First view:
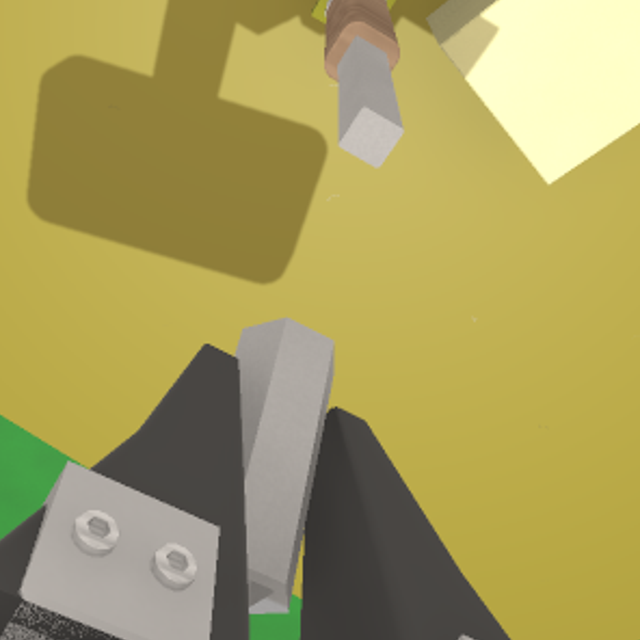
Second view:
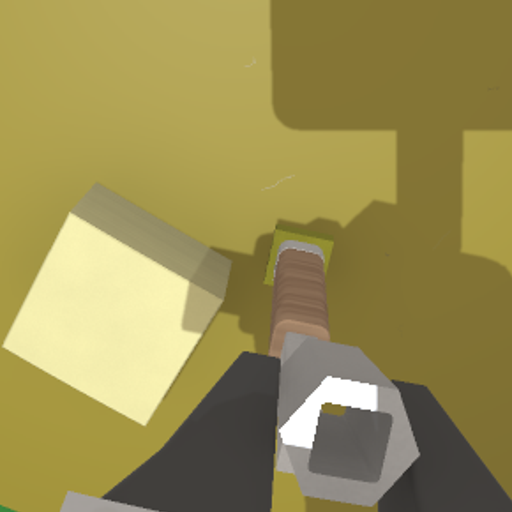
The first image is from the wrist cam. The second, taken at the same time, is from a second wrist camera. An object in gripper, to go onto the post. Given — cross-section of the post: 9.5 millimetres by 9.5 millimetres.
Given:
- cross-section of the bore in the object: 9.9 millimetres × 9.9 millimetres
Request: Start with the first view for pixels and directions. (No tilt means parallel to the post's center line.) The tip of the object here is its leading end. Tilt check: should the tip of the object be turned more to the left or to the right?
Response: left
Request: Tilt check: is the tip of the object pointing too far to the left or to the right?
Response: right
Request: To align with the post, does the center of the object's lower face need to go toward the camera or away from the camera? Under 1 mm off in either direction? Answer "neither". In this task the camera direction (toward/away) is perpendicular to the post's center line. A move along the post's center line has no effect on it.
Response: toward
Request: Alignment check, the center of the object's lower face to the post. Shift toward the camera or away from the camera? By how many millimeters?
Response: toward, 30.8 mm
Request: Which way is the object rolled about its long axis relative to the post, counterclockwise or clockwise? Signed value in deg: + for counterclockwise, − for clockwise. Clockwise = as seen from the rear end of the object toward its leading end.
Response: 0.0
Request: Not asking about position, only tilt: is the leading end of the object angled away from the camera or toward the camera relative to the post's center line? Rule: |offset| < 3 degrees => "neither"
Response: toward
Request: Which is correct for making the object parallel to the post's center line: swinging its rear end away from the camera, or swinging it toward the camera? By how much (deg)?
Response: toward, 16.6 degrees
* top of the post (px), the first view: (371, 138)
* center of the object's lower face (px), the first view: (289, 350)
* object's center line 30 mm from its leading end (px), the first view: (252, 500)
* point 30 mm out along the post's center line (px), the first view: (378, 202)
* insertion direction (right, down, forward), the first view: [0.06, -0.44, 0.89]
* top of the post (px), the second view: (299, 457)
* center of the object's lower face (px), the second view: (323, 385)
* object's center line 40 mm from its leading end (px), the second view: (347, 436)
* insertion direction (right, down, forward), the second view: [-0.04, -0.29, 0.96]
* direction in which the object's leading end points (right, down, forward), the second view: [-0.10, 0.03, 0.99]
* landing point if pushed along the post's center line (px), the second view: (319, 324)
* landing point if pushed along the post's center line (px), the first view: (295, 275)
